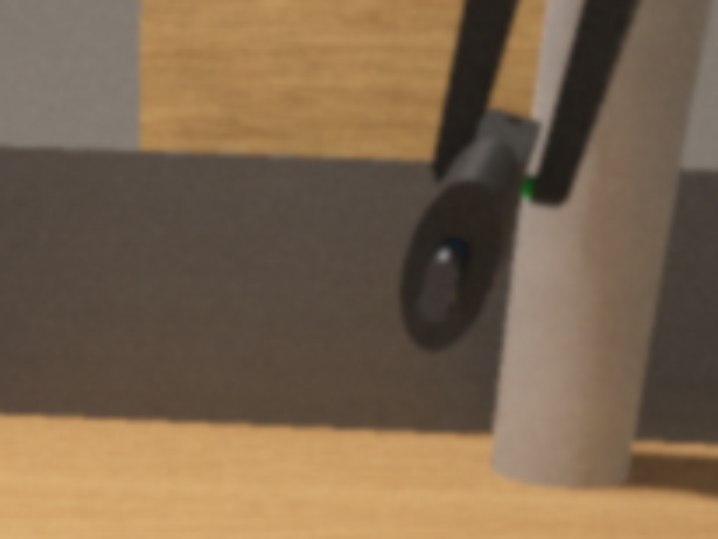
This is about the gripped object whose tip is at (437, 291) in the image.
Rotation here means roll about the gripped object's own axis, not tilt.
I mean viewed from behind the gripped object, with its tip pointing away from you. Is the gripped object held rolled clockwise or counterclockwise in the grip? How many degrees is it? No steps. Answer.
Counterclockwise, 6.5 degrees

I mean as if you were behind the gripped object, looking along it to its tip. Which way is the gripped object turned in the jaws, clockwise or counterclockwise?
Counterclockwise

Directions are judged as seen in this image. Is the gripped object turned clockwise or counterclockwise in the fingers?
Clockwise
